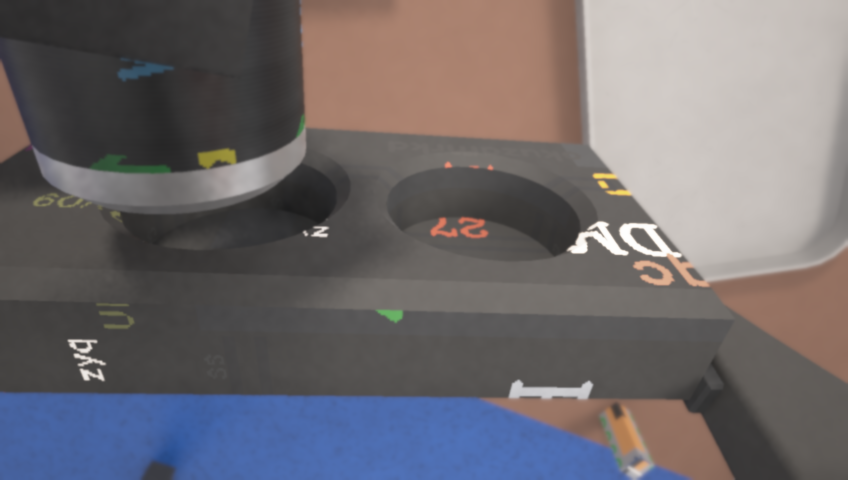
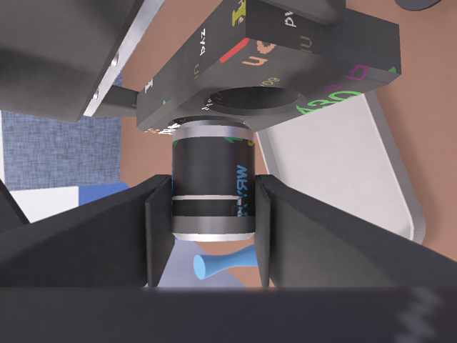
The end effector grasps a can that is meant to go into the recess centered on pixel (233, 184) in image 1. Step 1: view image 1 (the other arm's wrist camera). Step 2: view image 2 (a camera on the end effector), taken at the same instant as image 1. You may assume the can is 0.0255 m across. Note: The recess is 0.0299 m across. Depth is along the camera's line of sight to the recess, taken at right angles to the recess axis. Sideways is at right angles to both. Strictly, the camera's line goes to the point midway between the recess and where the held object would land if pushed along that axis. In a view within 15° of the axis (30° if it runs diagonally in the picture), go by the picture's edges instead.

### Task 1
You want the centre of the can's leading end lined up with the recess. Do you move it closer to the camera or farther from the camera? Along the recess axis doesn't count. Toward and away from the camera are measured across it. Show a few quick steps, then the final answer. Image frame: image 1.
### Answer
Image 1: leading end at (187, 164), recess at (233, 184)
Image 2: leading end at (213, 128), recess at (254, 103)
Let g be the gap along the axis, d the offset away from image 1's camera, and s the offset to the right in image 1
s ≈ -4.9 mm
In image 1 it looks 2.5 mm out along the axis: 0.89 g + 0.45 d + 0.02 s = 2.5
In image 2 it looks -12.8 mm across the axis (right is positive): 0.98 d - 0.2 s = -12.8
Solving: g = 10.0 mm, d = -14.1 mm
Final answer: farther
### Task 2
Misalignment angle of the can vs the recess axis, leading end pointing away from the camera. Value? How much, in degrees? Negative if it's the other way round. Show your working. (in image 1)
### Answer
Leading end at (187, 164)
10 mm back along its center line: (170, 72)
If it were straight, that would be at (169, 72)
The difference has a component of 0.0 px farther from the camera
At about 2.78 px/mm, that's 0.0 / 2.78 = 0.0 mm
Its tail end leans asin(0.0 / 10) = 0° that way
Final answer: 0
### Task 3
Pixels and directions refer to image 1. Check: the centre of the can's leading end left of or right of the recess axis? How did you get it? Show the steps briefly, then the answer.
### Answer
Leading end at (187, 164), recess at (233, 184)
Gap along the axis ≈ 9.9 mm
Pushed straight in, it lands at (201, 240)
Its miss has a component of 39.9 px left
Scale that way ≈ 8.08 px/mm
Offset = 39.9 / 8.08 = 4.9 mm
Final answer: left
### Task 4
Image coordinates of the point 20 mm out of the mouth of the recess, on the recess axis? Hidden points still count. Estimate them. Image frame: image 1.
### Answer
(213, 39)
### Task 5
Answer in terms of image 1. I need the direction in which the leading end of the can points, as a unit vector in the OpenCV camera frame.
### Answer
[-0.09, 0.84, 0.54]
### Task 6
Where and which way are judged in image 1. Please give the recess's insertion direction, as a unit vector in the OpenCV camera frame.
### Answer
[-0.09, 0.83, 0.54]
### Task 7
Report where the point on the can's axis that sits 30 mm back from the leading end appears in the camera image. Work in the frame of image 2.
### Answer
(213, 225)
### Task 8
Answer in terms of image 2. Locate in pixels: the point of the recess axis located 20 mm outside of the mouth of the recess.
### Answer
(255, 162)
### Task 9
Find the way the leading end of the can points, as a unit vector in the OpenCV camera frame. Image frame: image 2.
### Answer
[0.00, -0.99, 0.10]
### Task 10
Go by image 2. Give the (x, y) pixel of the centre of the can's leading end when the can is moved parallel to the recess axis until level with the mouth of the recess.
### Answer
(214, 97)
